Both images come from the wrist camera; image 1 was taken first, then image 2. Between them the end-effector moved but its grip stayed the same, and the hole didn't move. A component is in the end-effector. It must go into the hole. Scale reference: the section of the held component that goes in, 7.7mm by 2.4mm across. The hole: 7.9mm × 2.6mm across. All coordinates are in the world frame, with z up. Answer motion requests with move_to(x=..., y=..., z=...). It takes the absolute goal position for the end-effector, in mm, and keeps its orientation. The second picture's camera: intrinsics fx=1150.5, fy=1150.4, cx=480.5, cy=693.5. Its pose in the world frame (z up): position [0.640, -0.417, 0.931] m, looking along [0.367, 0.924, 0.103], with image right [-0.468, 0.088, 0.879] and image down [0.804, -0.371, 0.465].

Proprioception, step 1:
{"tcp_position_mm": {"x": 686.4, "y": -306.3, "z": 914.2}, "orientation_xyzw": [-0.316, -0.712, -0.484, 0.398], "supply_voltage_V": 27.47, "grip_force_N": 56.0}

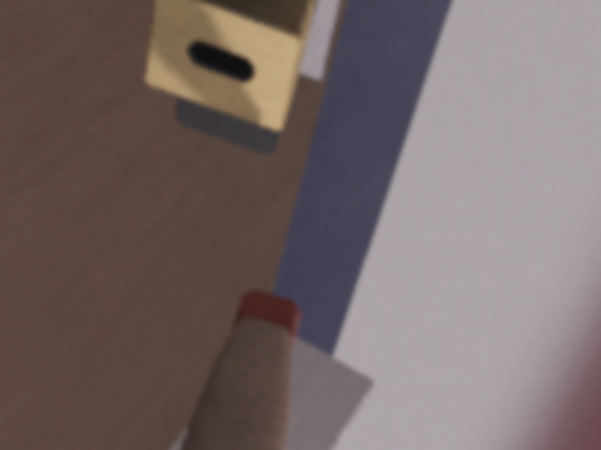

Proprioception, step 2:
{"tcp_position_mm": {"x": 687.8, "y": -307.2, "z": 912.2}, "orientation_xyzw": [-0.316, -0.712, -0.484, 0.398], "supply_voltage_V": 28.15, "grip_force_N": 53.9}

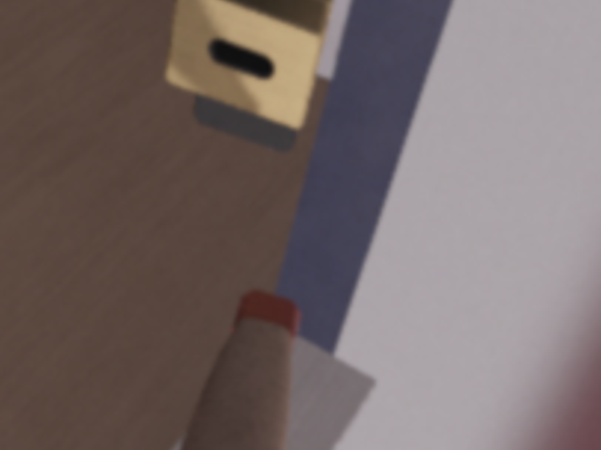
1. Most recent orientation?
[-0.316, -0.712, -0.484, 0.398]
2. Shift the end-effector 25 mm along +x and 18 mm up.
move_to(x=712.8, y=-307.2, z=930.2)
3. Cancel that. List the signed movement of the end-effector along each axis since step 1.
{"x": 1.4, "y": -0.9, "z": -2.0}
